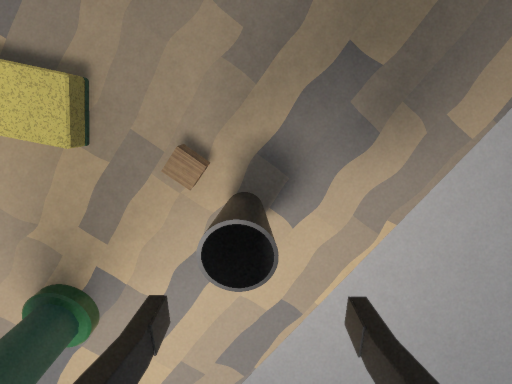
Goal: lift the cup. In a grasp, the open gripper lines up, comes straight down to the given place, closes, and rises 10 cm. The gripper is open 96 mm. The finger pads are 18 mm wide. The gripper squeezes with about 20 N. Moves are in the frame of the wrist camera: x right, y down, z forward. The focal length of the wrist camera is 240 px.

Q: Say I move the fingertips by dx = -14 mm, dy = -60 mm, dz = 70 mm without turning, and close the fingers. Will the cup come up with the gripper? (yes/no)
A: no
